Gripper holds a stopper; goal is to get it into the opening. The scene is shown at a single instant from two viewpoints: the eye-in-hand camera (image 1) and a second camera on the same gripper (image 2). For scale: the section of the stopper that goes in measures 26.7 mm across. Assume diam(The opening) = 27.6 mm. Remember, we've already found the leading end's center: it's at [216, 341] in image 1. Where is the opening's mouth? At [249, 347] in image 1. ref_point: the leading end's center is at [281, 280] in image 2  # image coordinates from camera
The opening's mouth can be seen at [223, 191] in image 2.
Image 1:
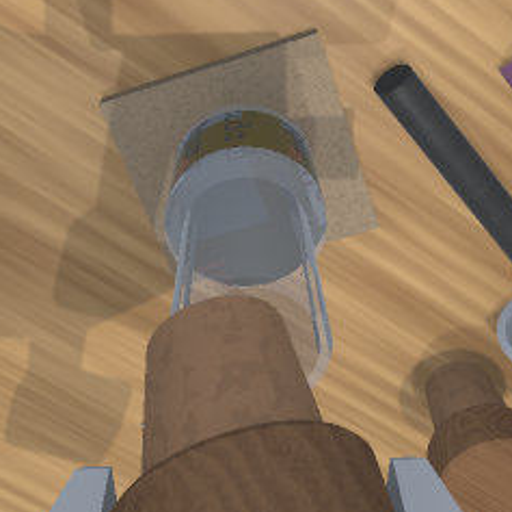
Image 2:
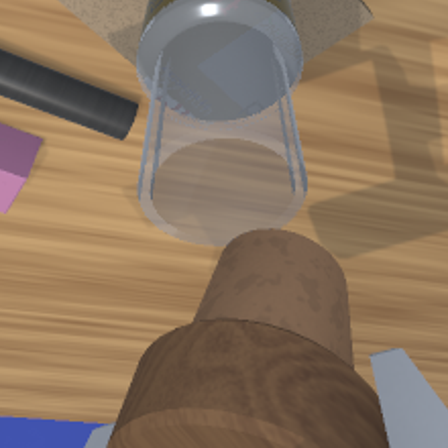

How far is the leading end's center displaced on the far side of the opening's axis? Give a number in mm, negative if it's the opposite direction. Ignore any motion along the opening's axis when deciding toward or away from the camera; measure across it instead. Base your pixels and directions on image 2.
+10.7
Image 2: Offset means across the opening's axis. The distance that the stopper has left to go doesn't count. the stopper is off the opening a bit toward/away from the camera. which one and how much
away, 10.7 mm
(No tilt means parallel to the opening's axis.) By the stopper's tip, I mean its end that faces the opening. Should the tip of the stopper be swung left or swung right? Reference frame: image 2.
It should be swung left.
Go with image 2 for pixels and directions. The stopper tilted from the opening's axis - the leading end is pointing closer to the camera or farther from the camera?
Farther
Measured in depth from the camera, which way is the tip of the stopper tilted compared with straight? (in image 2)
Away from the camera
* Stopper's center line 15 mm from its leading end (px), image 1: [233, 443]
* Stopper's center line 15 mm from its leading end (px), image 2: [267, 366]
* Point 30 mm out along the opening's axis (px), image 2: [227, 376]
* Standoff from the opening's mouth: 11.2 mm
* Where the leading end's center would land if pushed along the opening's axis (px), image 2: [274, 224]
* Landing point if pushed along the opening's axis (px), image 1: [218, 291]
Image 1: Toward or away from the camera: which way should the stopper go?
Away from the camera
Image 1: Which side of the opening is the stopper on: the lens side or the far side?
the lens side
